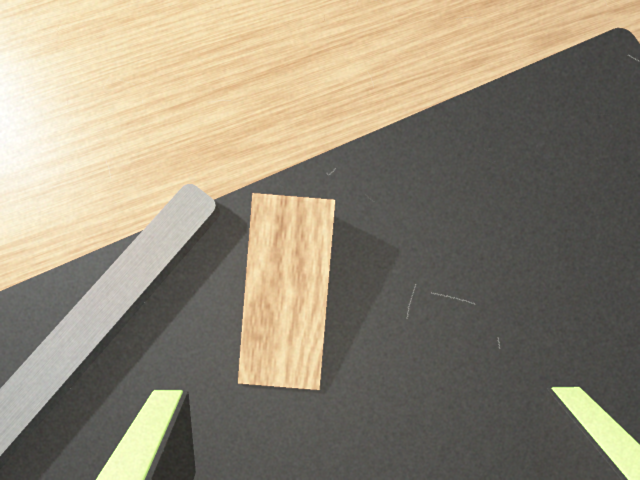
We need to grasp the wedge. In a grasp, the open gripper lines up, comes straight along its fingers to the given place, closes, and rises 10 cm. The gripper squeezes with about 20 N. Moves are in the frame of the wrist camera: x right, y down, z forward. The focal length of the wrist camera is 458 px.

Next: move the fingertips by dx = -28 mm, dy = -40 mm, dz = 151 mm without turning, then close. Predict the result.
It's held firmly, and lifts cleanly.

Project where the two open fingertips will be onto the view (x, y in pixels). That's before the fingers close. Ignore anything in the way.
(217, 249) and (362, 249)

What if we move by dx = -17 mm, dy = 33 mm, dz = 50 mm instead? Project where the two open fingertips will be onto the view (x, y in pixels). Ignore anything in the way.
(184, 468) and (421, 465)

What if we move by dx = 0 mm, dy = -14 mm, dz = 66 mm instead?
(241, 323) and (456, 322)
